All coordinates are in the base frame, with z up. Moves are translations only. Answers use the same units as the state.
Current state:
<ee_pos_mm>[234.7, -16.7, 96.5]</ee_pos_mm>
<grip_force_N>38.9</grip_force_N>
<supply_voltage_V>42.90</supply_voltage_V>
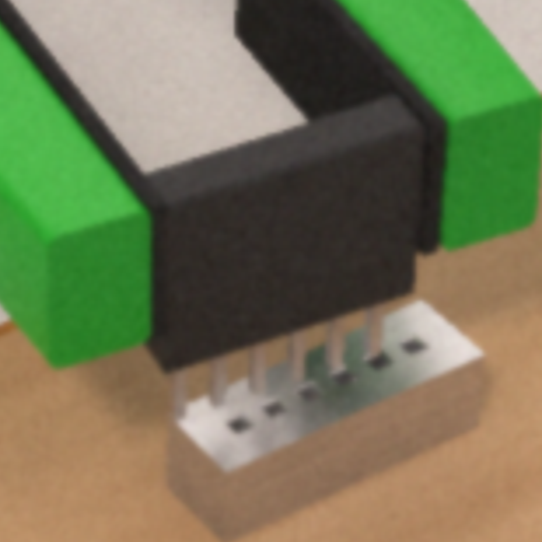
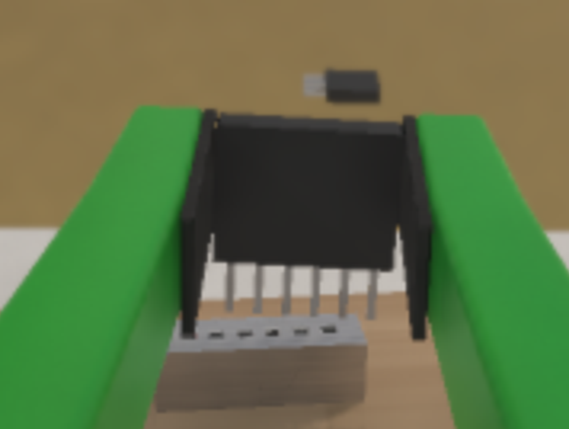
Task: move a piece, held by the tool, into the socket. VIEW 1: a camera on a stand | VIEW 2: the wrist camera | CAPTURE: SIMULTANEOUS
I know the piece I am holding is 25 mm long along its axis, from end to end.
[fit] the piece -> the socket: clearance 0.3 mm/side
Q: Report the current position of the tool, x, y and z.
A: [234.7, -16.7, 96.5]
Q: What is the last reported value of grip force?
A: 38.9 N
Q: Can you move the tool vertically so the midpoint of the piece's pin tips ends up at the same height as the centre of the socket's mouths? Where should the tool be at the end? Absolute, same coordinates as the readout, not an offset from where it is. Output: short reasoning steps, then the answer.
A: Now at [234.7, -16.7, 96.5]
Move by [0.0, 0.0, -2.4]
x: 234.7 + 0.0 = 234.7
y: -16.7 + 0.0 = -16.7
z: 96.5 - 2.4 = 94.1
Final answer: [234.7, -16.7, 94.1]
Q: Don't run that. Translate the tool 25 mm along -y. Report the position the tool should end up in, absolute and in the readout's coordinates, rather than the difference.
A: [234.7, -41.7, 96.5]
